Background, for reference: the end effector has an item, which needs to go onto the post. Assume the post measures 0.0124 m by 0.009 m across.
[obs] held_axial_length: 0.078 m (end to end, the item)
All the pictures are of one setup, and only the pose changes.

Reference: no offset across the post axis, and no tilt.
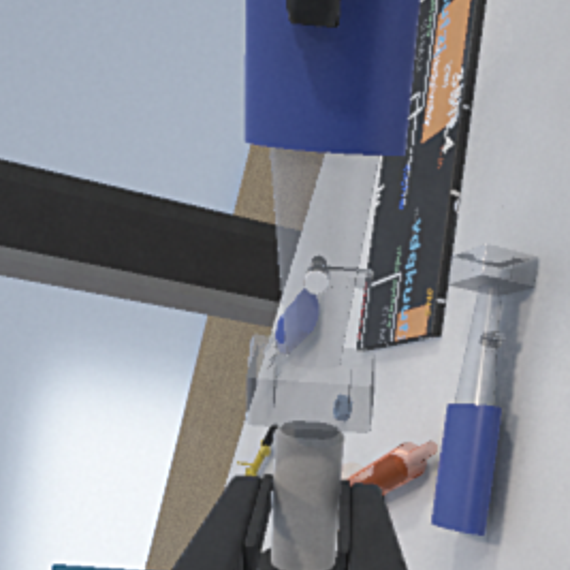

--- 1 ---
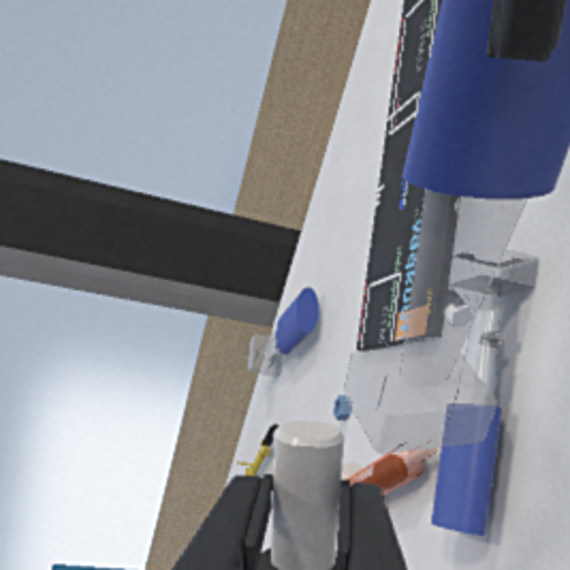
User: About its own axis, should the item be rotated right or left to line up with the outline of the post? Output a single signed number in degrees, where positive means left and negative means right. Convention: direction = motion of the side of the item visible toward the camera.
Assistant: 24
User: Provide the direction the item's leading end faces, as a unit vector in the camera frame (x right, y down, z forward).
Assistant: [-0.19, 0.76, 0.63]

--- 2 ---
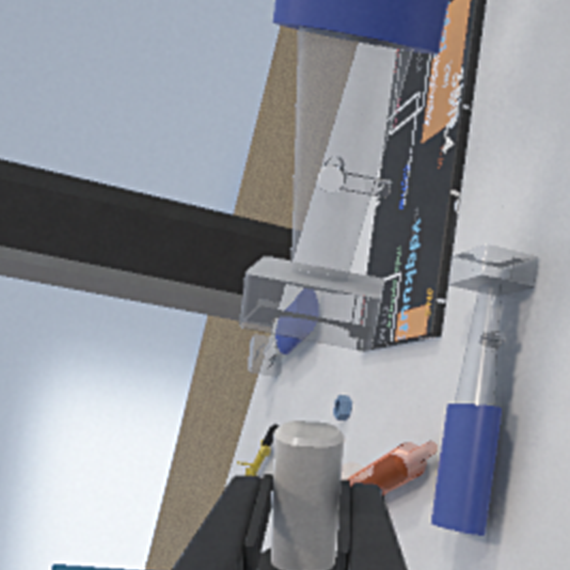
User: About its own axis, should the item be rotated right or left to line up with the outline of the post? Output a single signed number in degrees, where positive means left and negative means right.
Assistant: -4
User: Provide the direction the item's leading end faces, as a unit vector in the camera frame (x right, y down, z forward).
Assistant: [-0.17, 0.92, 0.36]

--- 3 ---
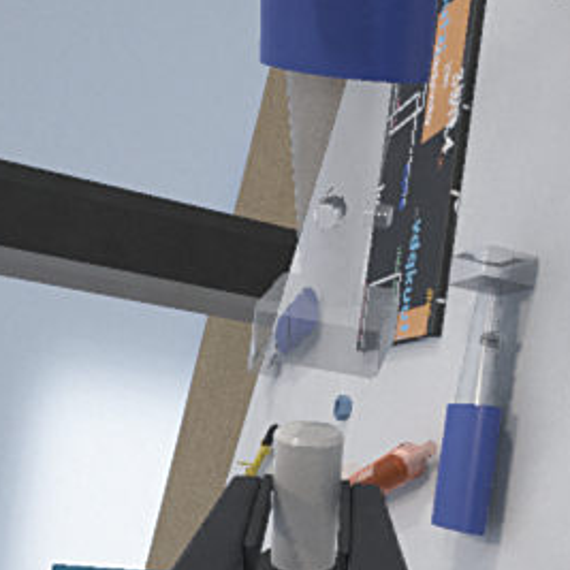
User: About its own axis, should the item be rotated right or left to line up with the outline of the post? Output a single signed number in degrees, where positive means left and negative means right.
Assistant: -13
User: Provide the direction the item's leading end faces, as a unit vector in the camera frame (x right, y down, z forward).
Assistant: [-0.08, 0.83, 0.55]

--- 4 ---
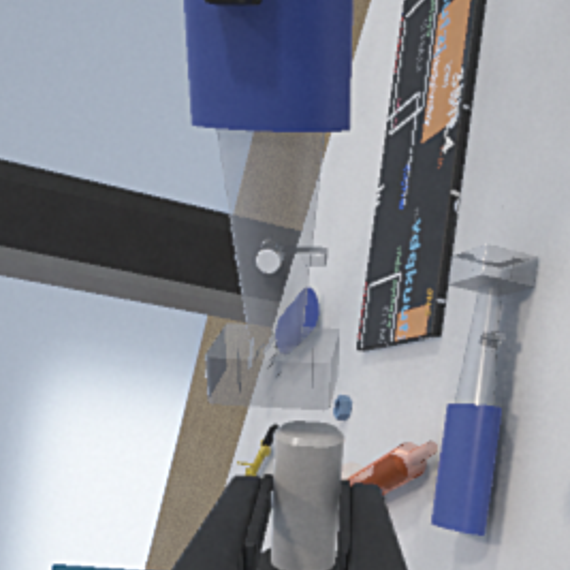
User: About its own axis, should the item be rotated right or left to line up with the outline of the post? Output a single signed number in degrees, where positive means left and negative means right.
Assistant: -4
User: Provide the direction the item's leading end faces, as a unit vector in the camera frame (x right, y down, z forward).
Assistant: [-0.03, 0.89, 0.45]

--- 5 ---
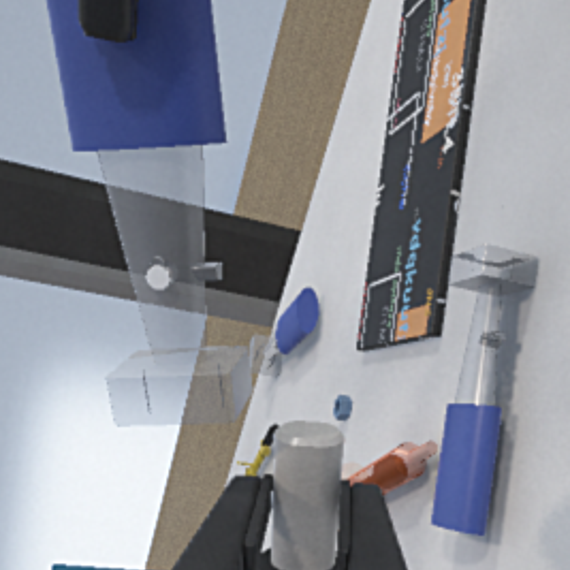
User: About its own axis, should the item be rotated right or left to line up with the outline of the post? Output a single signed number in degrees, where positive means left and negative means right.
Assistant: -3
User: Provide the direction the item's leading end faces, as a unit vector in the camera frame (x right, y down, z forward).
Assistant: [0.05, 0.93, 0.37]

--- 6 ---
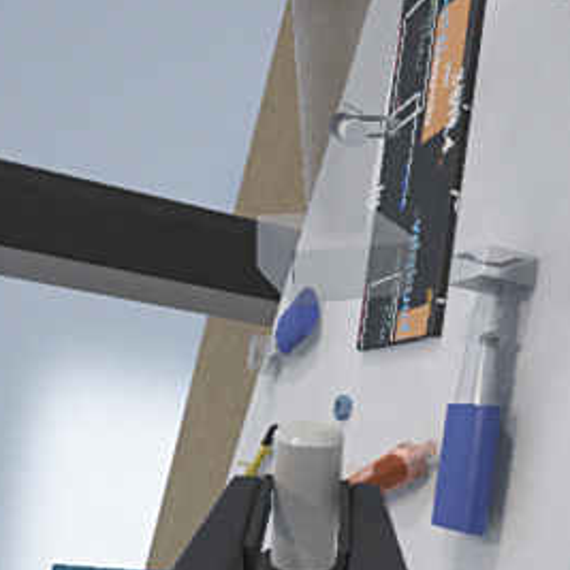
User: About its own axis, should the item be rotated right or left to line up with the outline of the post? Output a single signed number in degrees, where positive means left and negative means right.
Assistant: 25
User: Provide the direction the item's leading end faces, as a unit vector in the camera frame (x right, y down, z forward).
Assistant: [-0.07, 0.85, 0.53]

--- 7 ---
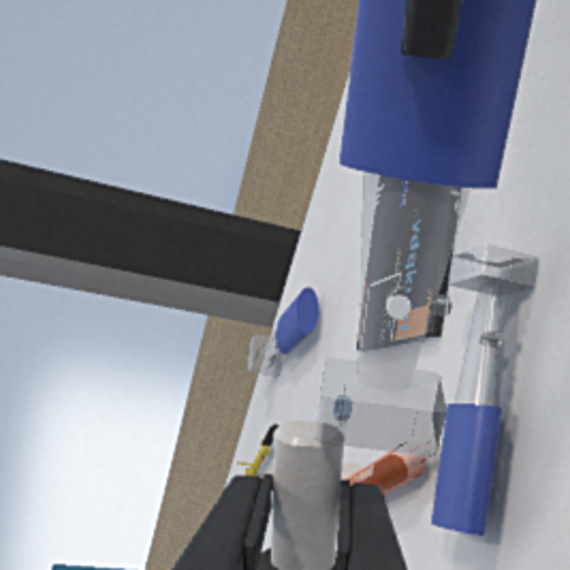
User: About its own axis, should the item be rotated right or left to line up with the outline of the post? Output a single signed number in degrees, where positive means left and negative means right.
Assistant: -1
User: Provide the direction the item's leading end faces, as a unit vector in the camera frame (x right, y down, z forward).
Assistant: [-0.14, 0.88, 0.45]
